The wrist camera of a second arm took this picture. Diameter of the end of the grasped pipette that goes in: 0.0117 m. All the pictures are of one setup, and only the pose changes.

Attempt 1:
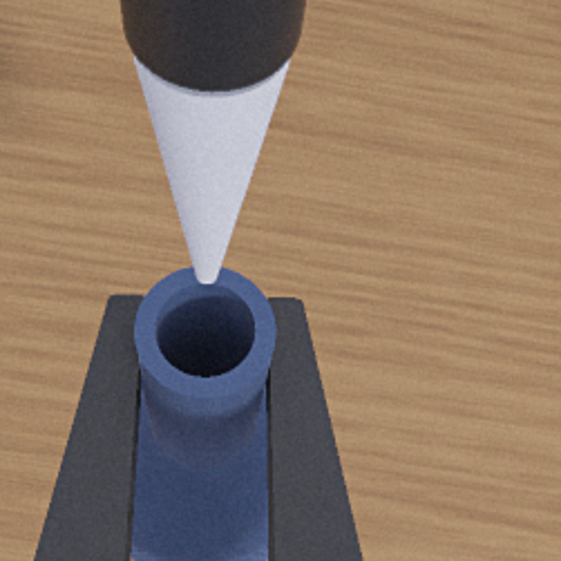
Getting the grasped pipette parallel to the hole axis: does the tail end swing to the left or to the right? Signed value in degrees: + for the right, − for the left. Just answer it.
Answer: 0
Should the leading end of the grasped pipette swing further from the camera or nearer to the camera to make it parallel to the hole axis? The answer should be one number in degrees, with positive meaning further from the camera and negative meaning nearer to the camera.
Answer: 0
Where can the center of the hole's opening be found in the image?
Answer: (205, 329)
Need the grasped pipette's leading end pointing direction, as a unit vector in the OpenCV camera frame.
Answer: [-0.04, 0.44, 0.90]

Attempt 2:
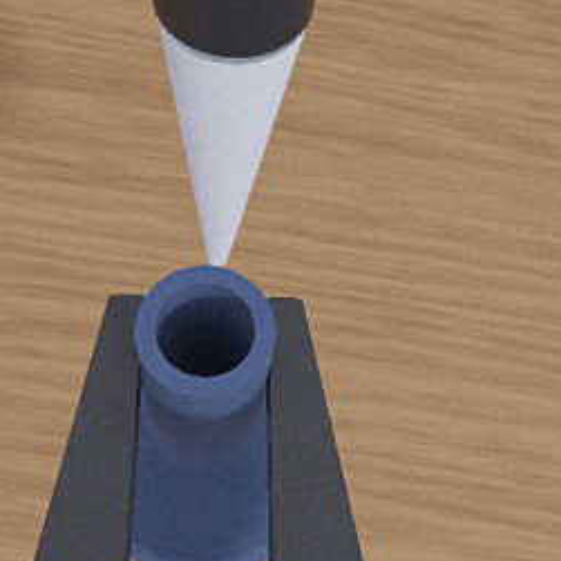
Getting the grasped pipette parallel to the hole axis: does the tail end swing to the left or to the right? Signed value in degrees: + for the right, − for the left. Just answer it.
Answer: 0
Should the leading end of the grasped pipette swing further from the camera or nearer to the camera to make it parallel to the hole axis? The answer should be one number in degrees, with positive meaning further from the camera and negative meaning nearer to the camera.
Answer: 2
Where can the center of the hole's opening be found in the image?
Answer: (205, 329)
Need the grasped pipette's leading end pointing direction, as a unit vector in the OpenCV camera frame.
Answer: [-0.05, 0.47, 0.88]

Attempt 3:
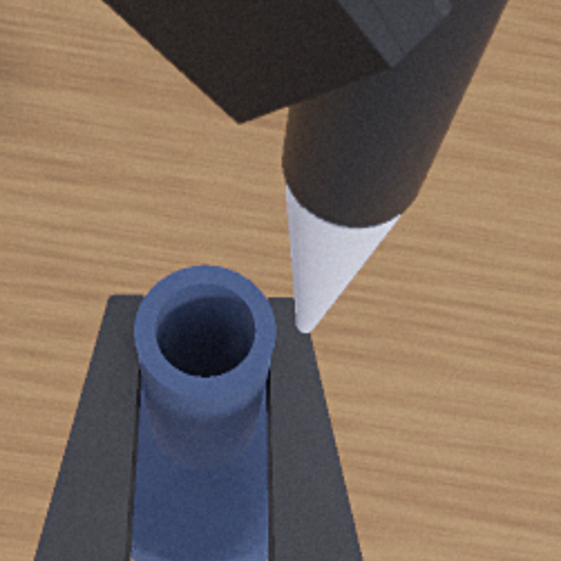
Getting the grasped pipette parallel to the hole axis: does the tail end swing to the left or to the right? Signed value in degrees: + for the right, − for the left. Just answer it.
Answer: 1
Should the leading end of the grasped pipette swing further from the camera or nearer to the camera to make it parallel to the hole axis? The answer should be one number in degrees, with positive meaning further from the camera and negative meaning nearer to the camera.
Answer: -2
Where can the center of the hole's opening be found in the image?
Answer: (205, 329)
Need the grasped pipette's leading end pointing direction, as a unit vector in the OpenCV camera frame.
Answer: [-0.02, 0.40, 0.92]
